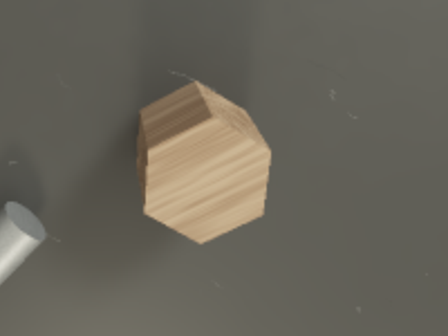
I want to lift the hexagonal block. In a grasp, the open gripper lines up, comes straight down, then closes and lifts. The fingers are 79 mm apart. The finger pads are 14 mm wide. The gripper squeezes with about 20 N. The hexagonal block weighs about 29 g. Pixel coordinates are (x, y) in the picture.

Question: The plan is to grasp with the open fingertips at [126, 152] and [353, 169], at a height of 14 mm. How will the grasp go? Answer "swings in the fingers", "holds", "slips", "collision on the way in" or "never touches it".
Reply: holds
